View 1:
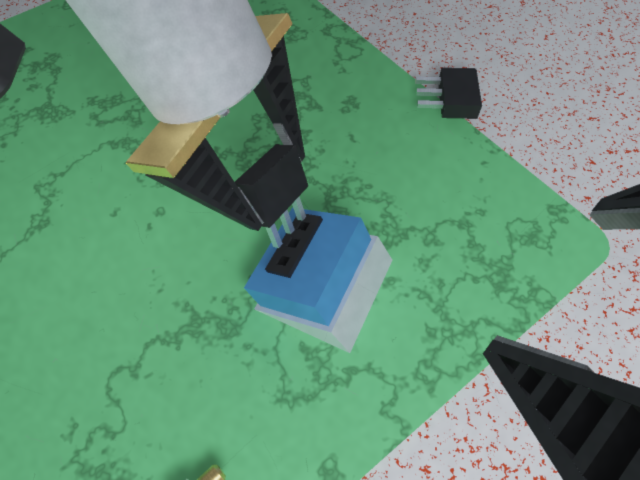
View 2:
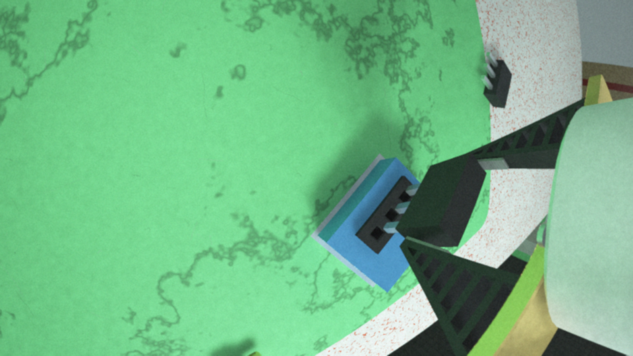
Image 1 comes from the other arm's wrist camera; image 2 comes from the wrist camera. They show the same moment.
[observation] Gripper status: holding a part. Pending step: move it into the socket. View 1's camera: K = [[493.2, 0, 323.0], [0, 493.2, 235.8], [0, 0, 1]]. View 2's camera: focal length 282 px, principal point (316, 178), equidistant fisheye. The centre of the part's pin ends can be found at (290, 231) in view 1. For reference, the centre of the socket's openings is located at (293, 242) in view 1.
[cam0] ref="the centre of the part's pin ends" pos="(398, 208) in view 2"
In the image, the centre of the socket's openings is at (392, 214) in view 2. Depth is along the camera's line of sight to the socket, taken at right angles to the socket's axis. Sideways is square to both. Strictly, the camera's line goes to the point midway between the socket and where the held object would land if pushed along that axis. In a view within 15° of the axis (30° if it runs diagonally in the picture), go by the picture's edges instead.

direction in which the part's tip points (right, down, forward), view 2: [-0.36, 0.19, 0.91]
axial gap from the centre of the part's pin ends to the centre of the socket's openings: 5 mm
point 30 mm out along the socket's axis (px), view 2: (425, 222)

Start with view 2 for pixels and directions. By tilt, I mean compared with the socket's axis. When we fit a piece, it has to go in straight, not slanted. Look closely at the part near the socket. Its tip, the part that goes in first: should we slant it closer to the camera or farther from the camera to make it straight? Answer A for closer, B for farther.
B

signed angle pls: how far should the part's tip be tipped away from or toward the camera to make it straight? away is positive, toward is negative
+6.5°
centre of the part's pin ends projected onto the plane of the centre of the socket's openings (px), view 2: (394, 207)
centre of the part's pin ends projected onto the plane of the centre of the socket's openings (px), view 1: (293, 236)

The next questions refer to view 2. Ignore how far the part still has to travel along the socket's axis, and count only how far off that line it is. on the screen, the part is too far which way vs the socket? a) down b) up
b
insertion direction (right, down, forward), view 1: [0.36, 0.60, 0.72]
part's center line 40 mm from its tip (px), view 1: (266, 168)
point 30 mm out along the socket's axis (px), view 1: (269, 206)
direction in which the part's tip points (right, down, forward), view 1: [0.25, 0.77, 0.59]

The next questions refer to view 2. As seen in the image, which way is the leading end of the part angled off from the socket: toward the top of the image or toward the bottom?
bottom

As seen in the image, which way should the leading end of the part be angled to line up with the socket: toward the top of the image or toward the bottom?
top

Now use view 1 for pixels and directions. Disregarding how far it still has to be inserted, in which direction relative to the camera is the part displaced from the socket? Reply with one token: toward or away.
away

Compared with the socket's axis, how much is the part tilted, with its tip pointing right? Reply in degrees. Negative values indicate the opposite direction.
-10.9

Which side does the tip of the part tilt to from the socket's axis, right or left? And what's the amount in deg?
left, 10.9°
